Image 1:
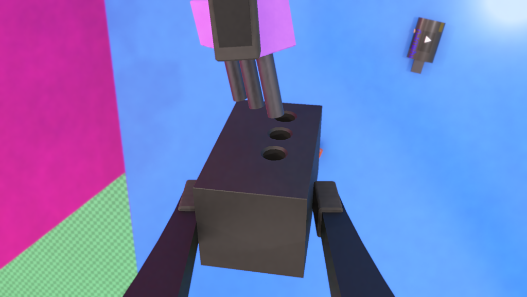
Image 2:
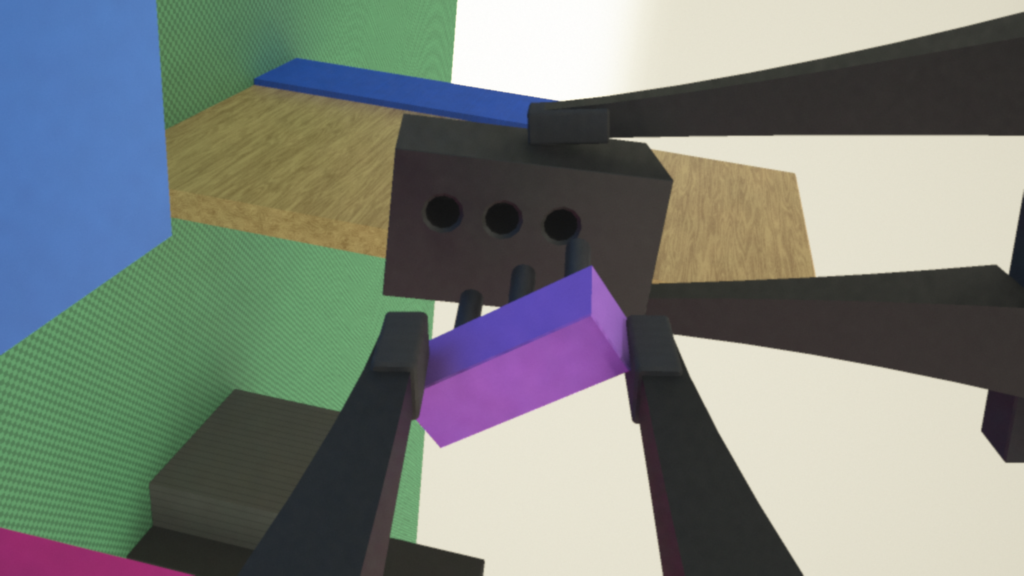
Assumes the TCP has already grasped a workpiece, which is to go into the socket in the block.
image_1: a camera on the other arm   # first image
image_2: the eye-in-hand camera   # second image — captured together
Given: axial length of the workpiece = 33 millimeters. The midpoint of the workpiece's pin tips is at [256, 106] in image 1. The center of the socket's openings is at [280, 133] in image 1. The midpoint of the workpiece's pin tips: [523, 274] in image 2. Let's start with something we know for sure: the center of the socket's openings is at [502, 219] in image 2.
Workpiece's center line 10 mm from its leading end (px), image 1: [250, 75]
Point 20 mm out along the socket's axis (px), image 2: [507, 256]
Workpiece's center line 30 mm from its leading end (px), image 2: [512, 374]
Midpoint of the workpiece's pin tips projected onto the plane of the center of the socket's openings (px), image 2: [520, 252]
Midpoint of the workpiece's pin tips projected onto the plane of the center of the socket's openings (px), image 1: [257, 138]

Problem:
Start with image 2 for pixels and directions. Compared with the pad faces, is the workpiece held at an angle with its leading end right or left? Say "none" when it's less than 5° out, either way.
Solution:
none

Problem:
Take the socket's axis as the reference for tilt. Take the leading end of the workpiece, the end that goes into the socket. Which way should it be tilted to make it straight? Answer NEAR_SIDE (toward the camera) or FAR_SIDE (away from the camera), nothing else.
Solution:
FAR_SIDE

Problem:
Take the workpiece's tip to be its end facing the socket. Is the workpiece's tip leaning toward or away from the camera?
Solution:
It's leaning toward the camera.

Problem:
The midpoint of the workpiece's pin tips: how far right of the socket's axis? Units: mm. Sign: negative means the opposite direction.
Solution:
2.6

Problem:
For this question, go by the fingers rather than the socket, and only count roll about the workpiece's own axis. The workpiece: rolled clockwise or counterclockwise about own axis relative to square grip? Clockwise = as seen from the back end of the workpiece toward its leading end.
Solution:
Counterclockwise

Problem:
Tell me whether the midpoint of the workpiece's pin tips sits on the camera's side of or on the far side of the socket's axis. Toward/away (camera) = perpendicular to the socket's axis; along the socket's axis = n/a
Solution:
Far side

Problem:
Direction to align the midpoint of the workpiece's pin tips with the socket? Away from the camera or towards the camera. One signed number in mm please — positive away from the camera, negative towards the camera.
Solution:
-7.6

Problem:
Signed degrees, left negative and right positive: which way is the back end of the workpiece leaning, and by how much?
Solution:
-9°

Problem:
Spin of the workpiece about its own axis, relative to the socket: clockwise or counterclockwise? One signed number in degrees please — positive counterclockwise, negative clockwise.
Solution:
39

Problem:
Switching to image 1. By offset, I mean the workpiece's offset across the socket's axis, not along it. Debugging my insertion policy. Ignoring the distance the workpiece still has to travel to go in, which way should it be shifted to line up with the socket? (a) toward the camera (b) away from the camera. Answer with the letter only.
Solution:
b

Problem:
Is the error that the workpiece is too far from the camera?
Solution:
No

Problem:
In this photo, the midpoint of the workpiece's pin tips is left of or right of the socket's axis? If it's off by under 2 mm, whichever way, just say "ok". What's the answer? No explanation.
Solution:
Left
